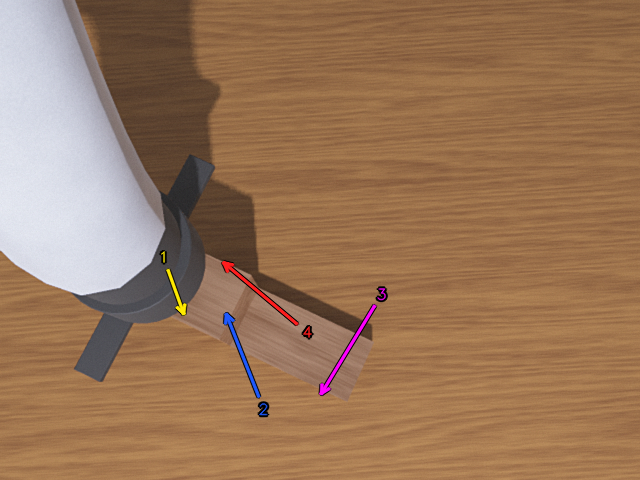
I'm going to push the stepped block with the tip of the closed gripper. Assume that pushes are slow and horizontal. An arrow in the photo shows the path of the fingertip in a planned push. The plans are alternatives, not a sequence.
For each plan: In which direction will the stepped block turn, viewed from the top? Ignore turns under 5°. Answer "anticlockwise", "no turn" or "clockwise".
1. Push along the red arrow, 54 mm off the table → anticlockwise
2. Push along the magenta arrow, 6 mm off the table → clockwise
